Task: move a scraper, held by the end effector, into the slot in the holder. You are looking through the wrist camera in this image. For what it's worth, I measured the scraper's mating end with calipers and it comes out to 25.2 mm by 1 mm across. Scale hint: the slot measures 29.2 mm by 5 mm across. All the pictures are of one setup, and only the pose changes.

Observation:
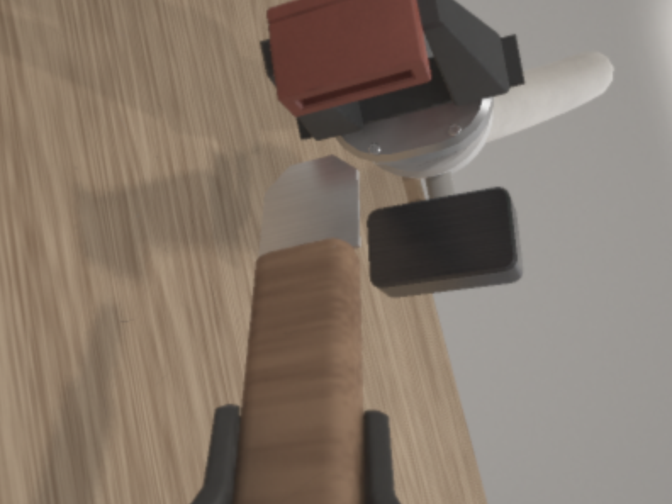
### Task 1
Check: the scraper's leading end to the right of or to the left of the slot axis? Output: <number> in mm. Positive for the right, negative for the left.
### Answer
-13.5
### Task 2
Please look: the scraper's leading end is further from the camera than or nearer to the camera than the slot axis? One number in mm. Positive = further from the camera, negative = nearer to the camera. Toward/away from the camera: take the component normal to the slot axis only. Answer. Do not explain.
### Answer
8.4
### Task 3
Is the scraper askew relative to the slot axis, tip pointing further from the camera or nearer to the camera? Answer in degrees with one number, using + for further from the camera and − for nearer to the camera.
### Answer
28
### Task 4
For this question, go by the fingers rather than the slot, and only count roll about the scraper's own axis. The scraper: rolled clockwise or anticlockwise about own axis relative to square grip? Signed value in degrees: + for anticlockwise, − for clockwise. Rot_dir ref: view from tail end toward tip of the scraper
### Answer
23
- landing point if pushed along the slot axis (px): (304, 112)

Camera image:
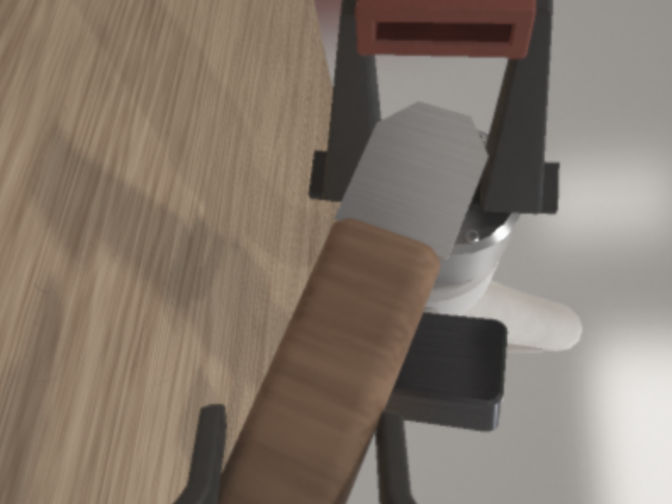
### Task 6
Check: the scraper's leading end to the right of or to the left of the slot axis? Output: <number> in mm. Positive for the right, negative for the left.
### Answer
1.9
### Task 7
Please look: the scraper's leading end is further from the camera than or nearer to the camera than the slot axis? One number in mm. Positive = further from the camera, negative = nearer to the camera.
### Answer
9.5
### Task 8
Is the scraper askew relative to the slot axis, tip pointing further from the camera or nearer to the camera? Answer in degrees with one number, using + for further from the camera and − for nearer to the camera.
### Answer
-13
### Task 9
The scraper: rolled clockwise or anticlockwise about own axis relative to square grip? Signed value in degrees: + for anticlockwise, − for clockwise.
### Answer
10
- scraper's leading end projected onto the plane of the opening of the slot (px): (447, 68)

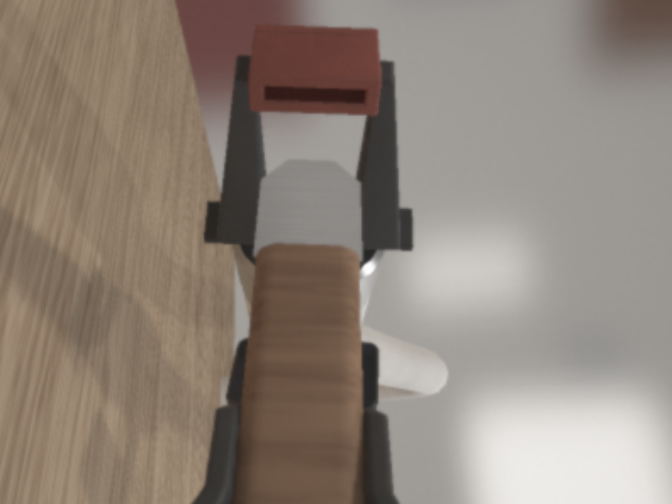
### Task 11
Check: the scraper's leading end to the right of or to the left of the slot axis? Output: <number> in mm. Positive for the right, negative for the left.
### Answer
0.0
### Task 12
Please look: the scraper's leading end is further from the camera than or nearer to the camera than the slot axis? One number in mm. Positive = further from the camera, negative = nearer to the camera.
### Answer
0.0
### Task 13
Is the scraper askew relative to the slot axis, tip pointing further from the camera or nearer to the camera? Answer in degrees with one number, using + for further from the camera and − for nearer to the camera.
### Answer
0
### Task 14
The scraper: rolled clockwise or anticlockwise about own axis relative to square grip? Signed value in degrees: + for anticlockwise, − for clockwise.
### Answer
0
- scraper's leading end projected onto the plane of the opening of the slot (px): (314, 96)

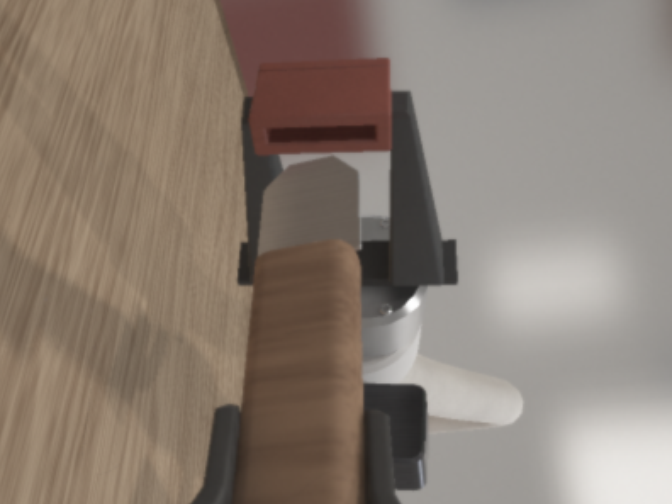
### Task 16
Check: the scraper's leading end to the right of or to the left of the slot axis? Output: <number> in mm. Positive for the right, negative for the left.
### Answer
-1.8
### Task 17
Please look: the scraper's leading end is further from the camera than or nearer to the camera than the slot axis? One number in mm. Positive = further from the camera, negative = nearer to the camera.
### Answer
2.0
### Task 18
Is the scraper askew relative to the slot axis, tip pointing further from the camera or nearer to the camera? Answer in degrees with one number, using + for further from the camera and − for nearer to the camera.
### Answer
-1
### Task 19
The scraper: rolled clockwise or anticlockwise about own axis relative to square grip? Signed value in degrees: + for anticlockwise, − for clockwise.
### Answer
19
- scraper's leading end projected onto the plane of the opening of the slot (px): (313, 140)

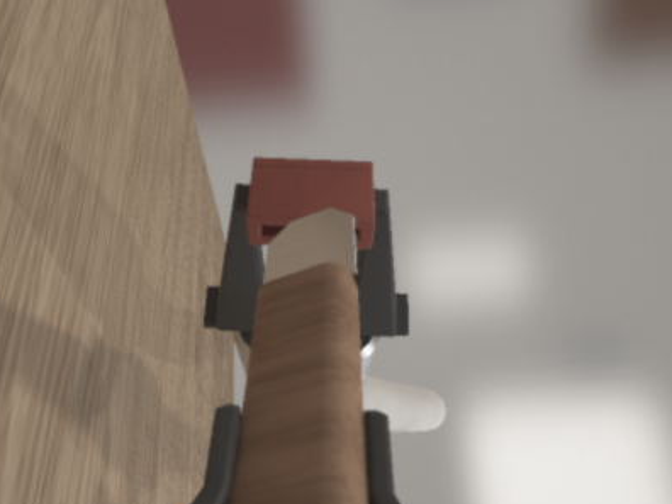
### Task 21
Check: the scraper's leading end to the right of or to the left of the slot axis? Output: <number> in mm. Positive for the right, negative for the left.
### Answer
0.1
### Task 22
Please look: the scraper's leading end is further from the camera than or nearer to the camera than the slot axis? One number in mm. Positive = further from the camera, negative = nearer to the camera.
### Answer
-9.6
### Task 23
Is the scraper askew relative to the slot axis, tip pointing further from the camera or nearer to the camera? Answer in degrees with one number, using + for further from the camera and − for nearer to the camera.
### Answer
15
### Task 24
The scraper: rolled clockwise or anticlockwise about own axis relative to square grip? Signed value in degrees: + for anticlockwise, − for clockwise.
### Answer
26
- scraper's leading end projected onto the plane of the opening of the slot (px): (311, 211)

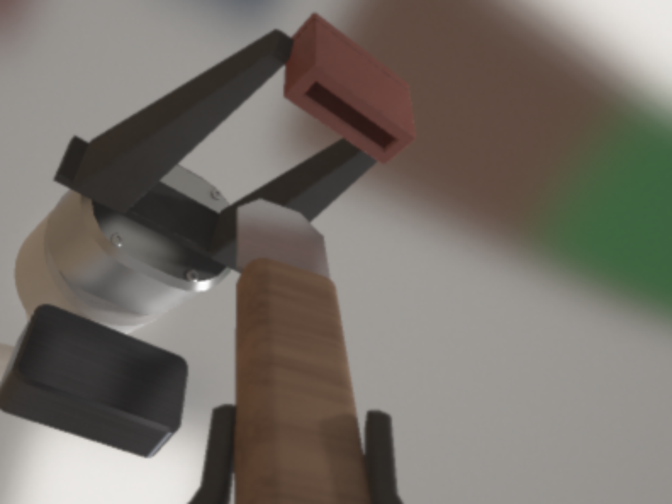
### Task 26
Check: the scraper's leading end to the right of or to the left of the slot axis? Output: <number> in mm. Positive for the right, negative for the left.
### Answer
-19.4
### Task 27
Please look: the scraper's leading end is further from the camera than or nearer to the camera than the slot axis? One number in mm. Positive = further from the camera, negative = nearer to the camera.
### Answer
19.8
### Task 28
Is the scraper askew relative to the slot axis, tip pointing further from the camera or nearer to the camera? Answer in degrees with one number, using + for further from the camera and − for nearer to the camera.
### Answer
10
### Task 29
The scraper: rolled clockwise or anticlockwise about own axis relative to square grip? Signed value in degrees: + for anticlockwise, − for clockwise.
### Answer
-24
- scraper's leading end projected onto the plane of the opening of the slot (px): (281, 173)

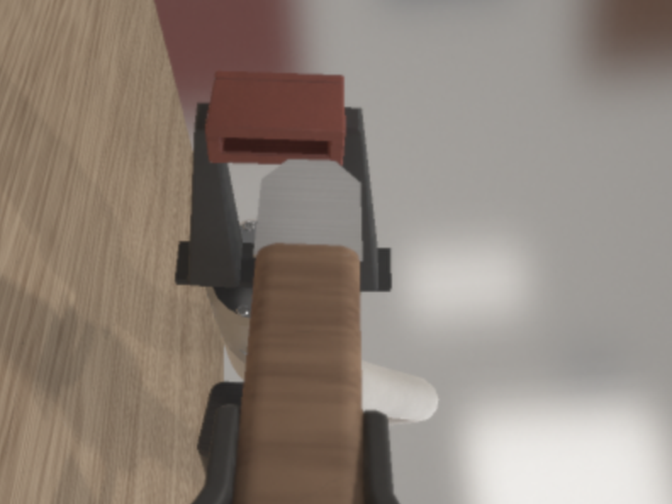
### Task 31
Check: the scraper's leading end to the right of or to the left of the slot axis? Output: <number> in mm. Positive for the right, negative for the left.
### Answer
9.9
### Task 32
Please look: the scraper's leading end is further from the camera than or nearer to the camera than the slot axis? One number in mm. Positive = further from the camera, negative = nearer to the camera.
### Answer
-3.0
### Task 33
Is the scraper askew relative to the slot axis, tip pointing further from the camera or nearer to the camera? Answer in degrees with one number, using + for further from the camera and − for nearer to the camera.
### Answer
-1
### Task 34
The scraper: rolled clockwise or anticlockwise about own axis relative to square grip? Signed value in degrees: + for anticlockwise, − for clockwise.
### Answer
0
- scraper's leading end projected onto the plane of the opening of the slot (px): (312, 141)
